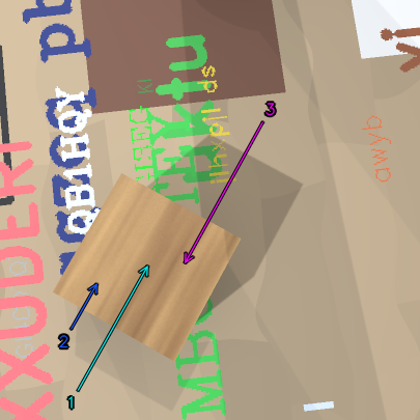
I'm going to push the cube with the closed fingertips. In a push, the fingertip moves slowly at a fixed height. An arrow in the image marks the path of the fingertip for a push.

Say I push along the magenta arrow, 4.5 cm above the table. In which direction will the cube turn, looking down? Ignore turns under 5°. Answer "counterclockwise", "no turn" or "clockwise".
clockwise
